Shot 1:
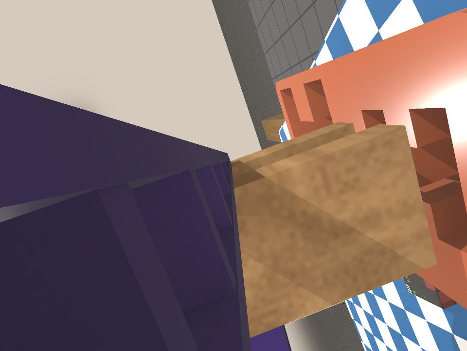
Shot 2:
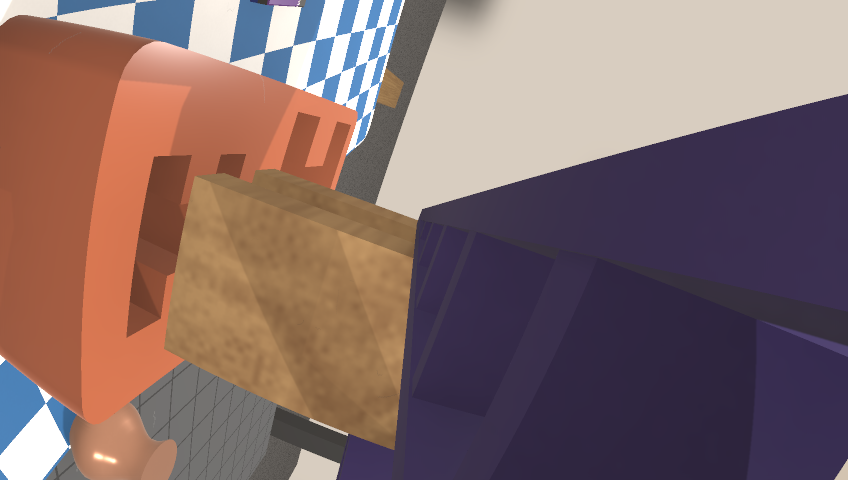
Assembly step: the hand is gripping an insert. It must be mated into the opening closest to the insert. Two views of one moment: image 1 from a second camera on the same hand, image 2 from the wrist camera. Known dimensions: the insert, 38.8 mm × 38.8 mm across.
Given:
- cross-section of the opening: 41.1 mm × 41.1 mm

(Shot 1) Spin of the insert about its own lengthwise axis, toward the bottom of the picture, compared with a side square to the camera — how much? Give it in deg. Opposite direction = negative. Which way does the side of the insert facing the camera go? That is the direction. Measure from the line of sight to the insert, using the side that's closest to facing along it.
+22

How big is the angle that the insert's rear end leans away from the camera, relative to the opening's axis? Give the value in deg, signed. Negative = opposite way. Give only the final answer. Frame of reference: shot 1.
0

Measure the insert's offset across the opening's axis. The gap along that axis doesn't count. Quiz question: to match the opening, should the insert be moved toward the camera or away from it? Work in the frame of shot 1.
Toward it

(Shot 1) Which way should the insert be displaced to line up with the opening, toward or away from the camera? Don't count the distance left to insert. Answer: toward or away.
toward

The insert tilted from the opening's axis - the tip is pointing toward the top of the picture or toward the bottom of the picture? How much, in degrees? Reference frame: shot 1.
0°
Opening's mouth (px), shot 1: (409, 172)
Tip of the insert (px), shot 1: (380, 183)
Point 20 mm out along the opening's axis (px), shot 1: (350, 195)
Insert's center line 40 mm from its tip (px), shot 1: (260, 228)
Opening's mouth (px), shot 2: (188, 236)
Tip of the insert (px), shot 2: (221, 249)
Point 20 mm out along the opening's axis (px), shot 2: (257, 266)
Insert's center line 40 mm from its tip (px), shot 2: (376, 312)
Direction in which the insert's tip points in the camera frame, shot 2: [-0.94, -0.34, 0.03]
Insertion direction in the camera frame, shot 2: [-0.94, -0.34, 0.03]
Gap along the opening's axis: 0.0096 m
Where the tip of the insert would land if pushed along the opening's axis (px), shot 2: (189, 236)
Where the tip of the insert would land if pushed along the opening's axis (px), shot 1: (408, 172)

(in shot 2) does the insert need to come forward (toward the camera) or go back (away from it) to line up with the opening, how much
forward, 0.7 mm

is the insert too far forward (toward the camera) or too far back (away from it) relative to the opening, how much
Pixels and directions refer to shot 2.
too far back, 0.7 mm
